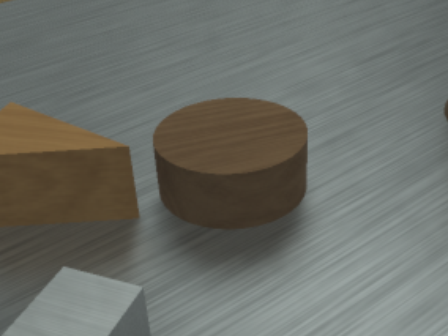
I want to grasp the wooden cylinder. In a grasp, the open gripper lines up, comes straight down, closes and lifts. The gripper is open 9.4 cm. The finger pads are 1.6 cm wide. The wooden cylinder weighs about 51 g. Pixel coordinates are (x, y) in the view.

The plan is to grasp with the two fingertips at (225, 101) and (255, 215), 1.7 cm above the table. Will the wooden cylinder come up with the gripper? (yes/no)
yes
